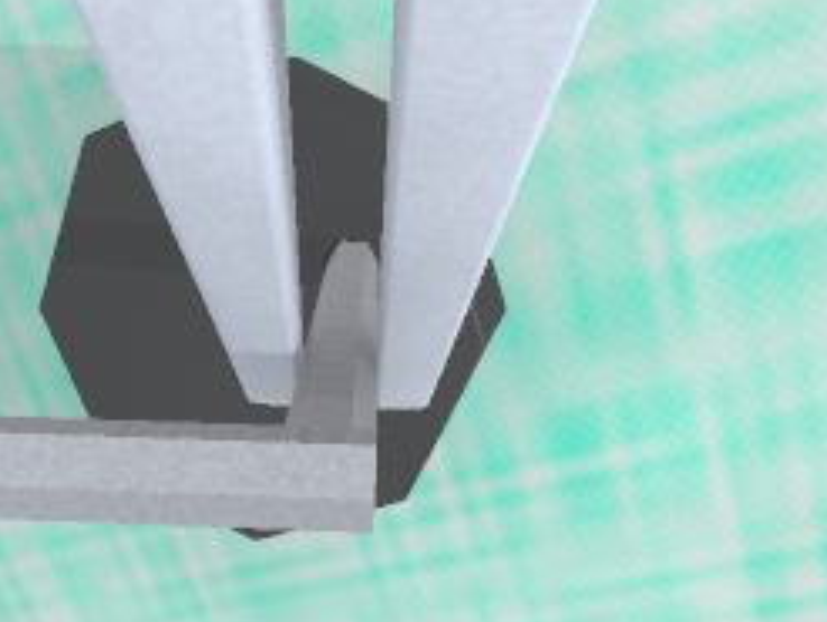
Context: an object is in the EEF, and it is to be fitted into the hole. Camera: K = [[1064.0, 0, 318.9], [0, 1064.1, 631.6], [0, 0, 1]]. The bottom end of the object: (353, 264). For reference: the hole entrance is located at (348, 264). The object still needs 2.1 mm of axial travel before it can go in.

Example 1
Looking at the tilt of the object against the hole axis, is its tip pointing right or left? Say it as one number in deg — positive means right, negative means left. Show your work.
Tip at (353, 264)
50 mm back along its center line: (340, 353)
If it were straight, that would be at (231, 354)
The difference has a component of 106.2 px right
At about 9.84 px/mm, that's 106.2 / 9.84 = 10.8 mm
Its back end leans asin(10.8 / 50) = 12° that way, so its tip points left
So: -12

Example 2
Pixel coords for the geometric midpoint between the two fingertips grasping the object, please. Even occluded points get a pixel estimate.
(338, 384)

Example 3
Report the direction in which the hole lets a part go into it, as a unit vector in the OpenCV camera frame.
[0.27, -0.47, 0.84]

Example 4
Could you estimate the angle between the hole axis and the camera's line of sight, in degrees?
17°

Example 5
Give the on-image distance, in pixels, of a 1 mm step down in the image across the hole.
7.4

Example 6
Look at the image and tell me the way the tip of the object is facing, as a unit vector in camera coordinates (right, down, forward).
[0.05, -0.48, 0.88]

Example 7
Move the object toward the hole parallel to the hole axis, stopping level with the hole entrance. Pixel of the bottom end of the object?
(356, 261)
